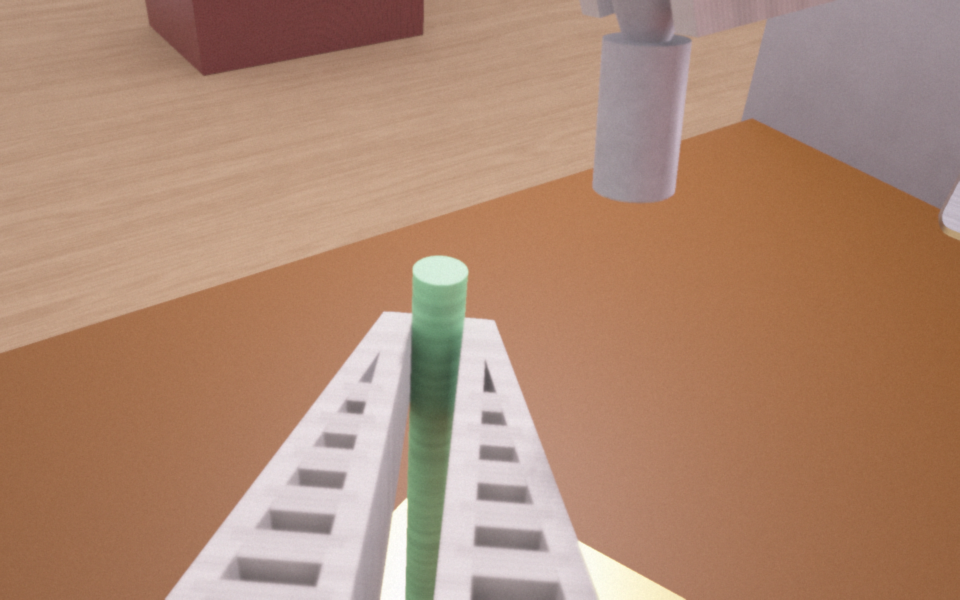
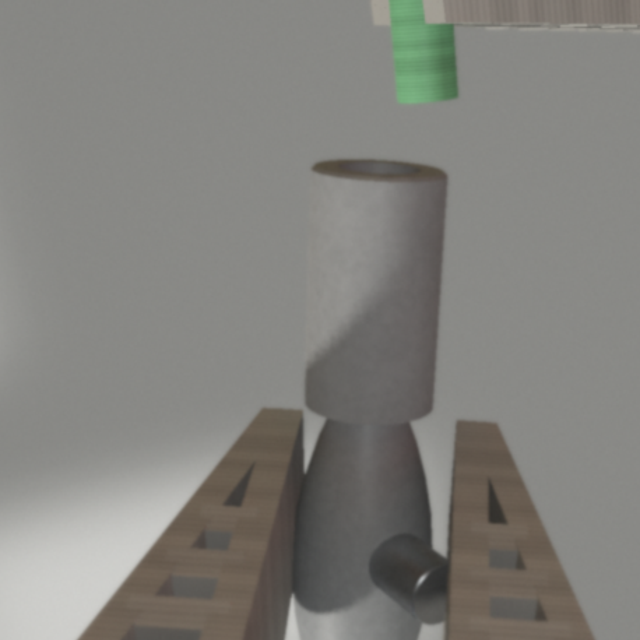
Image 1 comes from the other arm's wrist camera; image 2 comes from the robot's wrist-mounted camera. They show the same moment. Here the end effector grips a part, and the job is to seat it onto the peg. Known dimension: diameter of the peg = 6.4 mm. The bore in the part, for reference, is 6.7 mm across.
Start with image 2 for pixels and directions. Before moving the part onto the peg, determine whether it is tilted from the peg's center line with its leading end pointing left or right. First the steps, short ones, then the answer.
Leading end at [379, 168]
30 mm back along its center line: [364, 512]
If it were straight, that would be at [411, 509]
The difference has a component of 47.5 px left
At about 11.32 px/mm, that's 47.5 / 11.32 = 4.2 mm
Its rear end leans asin(4.2 / 30) = 8° that way, so its leading end points right
=> Right
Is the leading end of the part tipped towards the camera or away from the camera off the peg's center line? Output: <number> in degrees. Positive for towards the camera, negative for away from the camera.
-1
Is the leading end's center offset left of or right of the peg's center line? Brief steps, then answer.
Leading end at [379, 168], peg at [428, 99]
Gap along the axis ≈ 2.2 mm
Pushed straight on, it lands at [377, 139]
Its miss has a component of 53.2 px left
Scale that way ≈ 10.9 px/mm
Offset = 53.2 / 10.9 = 4.9 mm
=> Left
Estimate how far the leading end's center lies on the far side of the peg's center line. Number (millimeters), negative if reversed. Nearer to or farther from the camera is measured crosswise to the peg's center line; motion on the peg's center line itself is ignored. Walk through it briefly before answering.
Image 2: leading end at [379, 168], peg at [428, 99]
Image 1: leading end at [633, 190], peg at [440, 270]
Let g be the gap along the axis, d the offset away from image 2's camera, and s the offset to the right in image 2
s ≈ -4.9 mm
In image 2 it looks 5.0 mm out along the axis: 1.0 g - 0.09 d = 5.0
In image 1 it looks 25.5 mm across the axis (right is positive): -0.88 d + 0.47 s = 25.5
Solving: g = 2.2 mm, d = -31.6 mm
=> -31.6
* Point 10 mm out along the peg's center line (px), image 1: [444, 193]
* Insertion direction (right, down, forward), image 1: [-0.07, 0.83, 0.55]
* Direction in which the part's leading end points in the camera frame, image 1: [-0.01, 0.90, 0.45]
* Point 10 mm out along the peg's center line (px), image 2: [435, 195]
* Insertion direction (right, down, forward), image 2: [-0.08, -0.94, -0.34]
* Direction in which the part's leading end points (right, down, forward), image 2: [0.06, -0.94, -0.33]
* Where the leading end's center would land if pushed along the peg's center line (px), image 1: [630, 204]
